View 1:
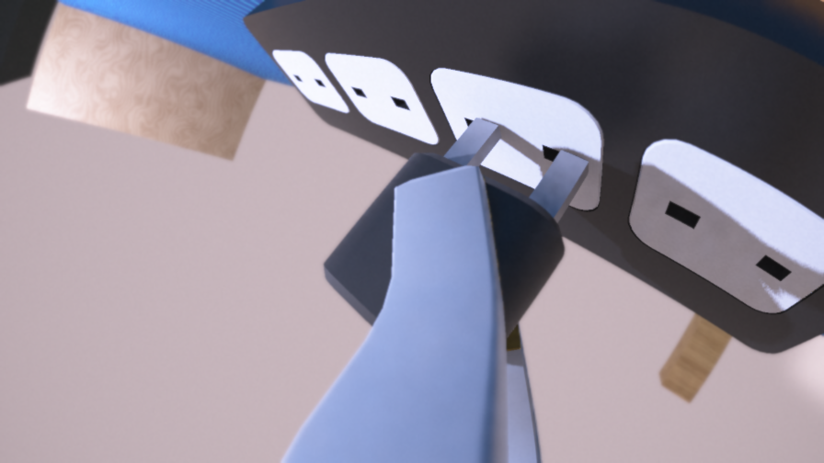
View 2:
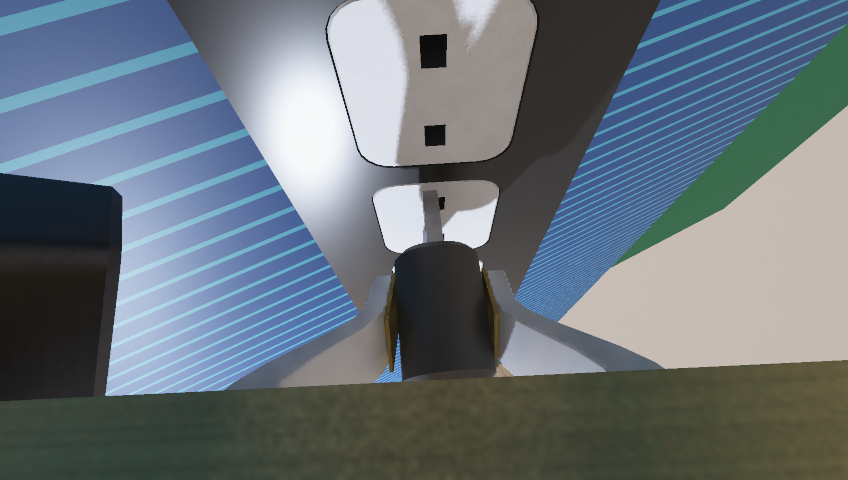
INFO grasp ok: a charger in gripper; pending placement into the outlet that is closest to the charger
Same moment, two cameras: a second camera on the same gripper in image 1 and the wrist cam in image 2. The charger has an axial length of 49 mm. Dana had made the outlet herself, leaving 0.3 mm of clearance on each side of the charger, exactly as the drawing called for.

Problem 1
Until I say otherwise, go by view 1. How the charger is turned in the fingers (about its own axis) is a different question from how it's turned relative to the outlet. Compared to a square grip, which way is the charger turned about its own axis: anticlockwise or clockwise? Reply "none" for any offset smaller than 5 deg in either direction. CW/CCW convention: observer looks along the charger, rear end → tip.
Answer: none
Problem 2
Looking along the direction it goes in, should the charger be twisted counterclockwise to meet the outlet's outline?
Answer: Yes.
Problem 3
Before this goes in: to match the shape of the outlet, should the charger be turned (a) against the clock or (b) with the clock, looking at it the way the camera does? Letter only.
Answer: a
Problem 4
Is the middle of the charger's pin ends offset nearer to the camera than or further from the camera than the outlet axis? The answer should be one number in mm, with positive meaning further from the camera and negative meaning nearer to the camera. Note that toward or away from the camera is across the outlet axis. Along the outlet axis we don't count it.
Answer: -4.5
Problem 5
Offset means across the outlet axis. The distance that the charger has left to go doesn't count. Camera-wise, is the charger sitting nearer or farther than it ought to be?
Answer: nearer
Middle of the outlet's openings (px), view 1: (514, 140)
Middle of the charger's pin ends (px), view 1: (530, 141)
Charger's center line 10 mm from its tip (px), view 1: (506, 174)
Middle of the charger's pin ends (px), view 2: (429, 215)
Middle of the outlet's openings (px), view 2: (436, 222)
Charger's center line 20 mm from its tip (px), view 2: (436, 279)
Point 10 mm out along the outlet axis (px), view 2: (439, 252)
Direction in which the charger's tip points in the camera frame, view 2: [-0.10, -0.89, 0.44]
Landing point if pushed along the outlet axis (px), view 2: (429, 215)
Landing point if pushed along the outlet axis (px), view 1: (531, 140)
